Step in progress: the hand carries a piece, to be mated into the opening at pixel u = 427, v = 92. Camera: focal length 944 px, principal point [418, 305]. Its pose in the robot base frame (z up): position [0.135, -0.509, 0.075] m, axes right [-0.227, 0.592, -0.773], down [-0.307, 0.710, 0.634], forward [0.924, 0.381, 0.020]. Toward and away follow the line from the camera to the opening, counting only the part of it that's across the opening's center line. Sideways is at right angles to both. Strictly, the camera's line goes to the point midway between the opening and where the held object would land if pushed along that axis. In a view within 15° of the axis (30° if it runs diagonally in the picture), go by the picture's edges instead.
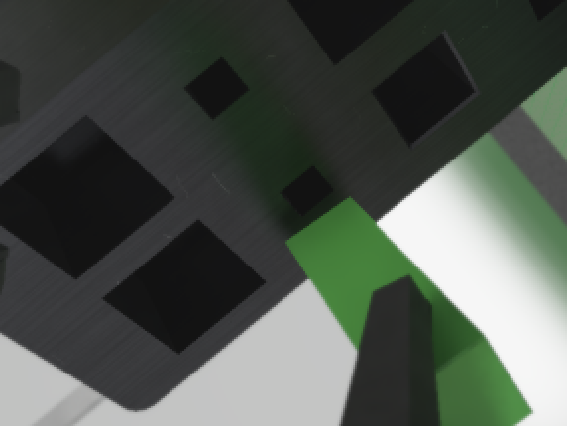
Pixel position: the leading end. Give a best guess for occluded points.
[337, 248]
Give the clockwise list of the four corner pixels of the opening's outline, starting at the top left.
[374, 91], [444, 34], [477, 93], [412, 146]
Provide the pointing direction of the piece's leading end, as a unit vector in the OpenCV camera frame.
[-0.32, -0.37, 0.87]
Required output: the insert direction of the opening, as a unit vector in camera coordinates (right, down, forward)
[-0.48, -0.60, 0.64]
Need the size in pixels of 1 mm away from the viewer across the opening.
3.1
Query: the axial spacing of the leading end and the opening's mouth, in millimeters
7.9 mm
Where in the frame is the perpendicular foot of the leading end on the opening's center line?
[443, 107]
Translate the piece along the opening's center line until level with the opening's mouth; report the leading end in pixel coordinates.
[324, 231]
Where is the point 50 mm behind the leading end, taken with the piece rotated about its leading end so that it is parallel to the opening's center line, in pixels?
[435, 378]
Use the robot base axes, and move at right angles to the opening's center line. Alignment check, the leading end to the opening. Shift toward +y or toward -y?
-y
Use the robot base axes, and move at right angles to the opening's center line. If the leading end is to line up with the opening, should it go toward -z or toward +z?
-z
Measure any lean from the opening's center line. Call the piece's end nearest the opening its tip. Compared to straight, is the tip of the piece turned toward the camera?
No
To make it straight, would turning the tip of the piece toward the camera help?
Yes
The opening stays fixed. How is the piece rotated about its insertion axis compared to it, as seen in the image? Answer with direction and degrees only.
clockwise 5.9 degrees
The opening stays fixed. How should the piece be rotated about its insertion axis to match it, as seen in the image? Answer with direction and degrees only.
counterclockwise 5.9 degrees
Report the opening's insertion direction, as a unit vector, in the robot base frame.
[0.88, -0.47, 0.00]
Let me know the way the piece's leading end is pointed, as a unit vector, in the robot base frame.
[0.99, -0.12, 0.04]
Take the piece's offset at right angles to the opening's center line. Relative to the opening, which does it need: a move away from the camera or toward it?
toward
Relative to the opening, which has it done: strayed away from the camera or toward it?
away
